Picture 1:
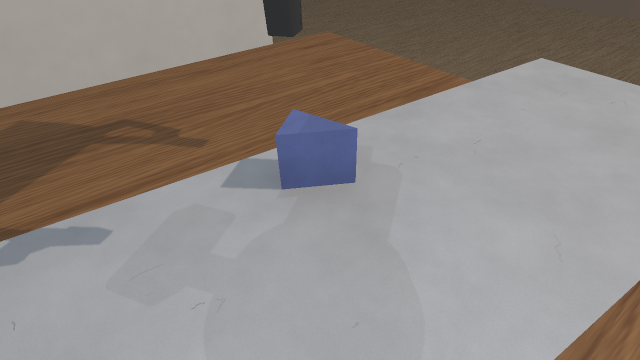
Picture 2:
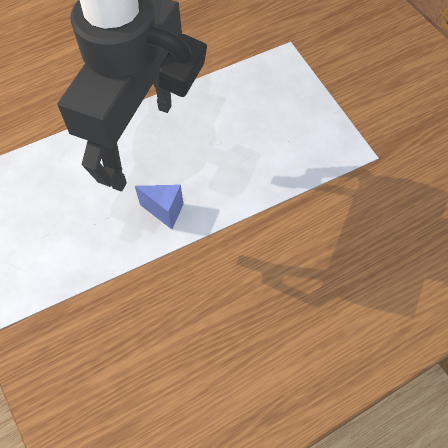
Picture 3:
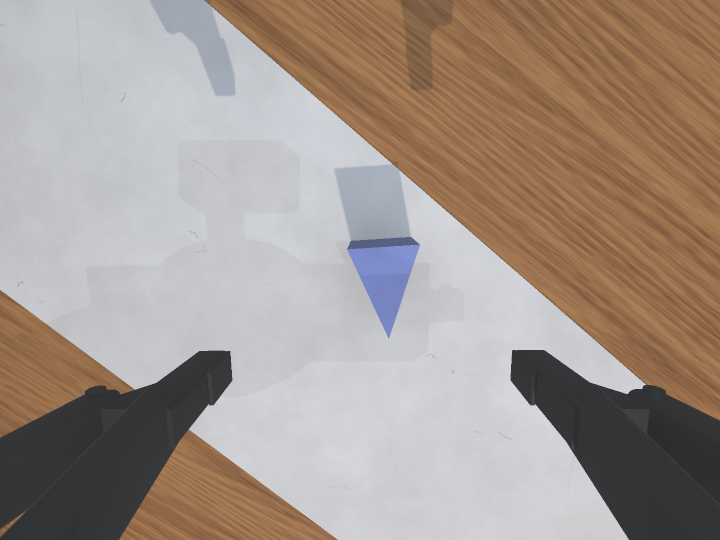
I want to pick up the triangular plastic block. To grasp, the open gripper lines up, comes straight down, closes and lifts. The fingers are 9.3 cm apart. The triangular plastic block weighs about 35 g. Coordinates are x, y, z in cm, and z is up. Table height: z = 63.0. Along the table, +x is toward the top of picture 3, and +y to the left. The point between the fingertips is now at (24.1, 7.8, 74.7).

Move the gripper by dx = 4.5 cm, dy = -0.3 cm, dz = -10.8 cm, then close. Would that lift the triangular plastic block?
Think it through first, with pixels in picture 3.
Open fingertips: (296, 217) and (455, 216)
Their height above the table: 0.9 cm
Way in: clear.
Between the pads: nothing. They close 0.7 cm to the side of it.
Answer: No

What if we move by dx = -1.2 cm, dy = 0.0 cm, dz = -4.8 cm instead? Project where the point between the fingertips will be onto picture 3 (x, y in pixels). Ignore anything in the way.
(369, 347)

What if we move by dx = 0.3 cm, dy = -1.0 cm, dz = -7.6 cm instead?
(389, 299)
